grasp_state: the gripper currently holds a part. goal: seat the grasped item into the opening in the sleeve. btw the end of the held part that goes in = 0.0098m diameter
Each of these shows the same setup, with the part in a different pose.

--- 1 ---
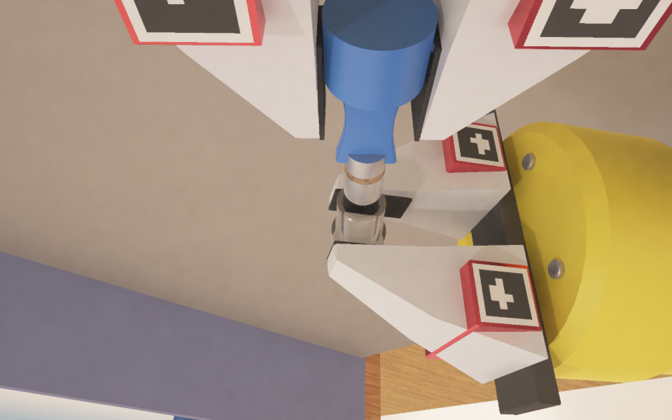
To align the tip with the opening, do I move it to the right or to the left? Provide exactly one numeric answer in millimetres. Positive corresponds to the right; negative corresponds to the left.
0.0
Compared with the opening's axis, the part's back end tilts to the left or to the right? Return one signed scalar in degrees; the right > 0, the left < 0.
0

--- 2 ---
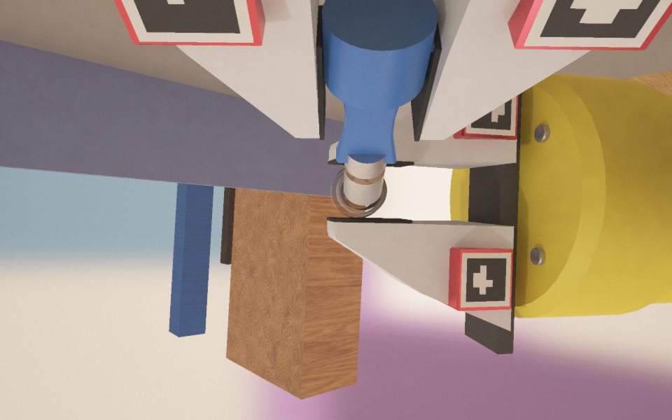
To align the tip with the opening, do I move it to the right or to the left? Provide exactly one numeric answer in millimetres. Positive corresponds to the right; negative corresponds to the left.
0.3
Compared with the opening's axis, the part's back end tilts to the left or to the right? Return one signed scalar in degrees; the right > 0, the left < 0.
-1

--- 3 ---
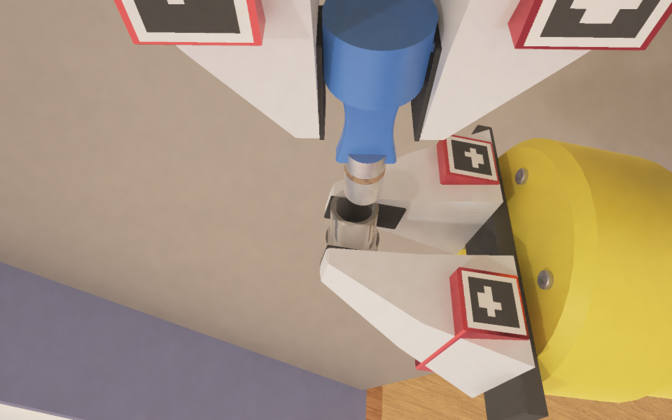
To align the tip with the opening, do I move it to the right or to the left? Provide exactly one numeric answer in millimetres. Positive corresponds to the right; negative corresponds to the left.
-1.7

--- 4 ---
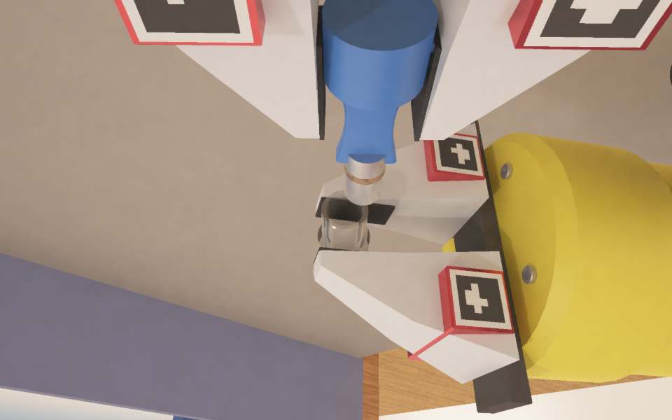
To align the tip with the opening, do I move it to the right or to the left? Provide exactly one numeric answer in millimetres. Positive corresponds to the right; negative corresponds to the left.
-4.4
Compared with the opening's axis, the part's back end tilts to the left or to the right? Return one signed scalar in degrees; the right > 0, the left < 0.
0

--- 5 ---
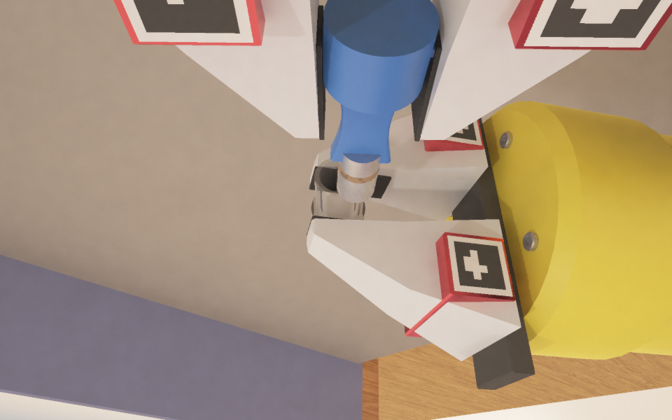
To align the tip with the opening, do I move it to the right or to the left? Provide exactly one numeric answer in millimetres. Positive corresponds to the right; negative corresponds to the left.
-4.5
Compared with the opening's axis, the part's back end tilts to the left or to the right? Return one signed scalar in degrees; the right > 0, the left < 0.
2

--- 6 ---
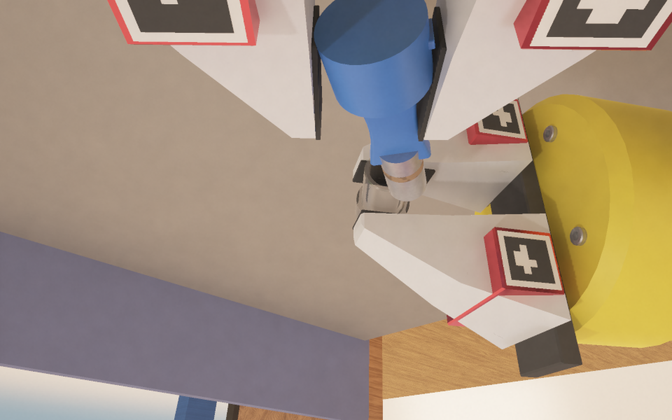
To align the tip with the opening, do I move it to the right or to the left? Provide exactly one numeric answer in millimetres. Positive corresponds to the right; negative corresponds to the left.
-5.8
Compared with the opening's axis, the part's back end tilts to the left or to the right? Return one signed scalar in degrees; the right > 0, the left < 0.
-14

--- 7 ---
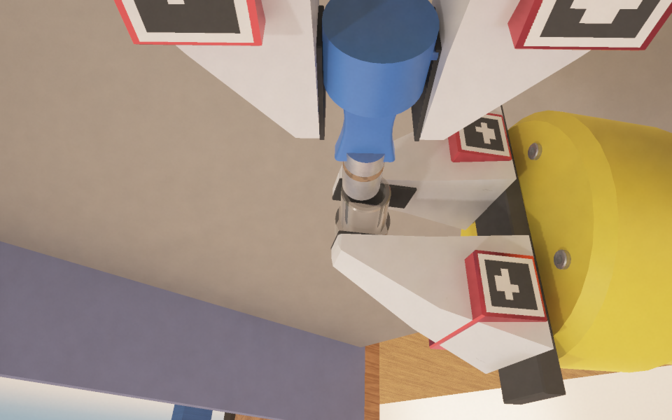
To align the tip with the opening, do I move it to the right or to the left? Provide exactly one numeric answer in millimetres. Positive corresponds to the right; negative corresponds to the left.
1.5
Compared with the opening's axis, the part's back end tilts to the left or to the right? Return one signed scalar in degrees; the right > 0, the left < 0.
1

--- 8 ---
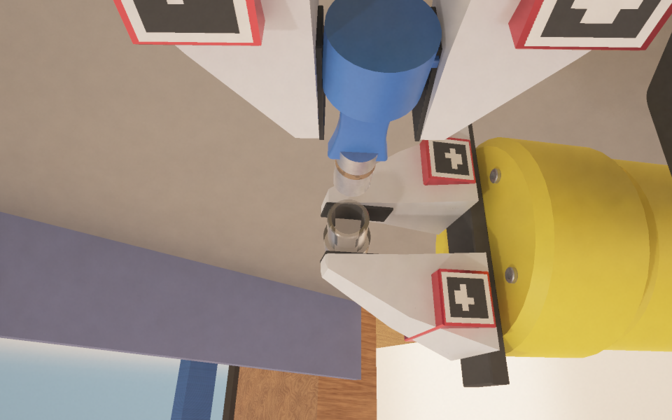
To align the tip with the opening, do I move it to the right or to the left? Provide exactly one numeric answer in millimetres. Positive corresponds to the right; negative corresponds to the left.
-0.1
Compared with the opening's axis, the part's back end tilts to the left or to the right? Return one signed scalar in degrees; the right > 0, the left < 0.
3
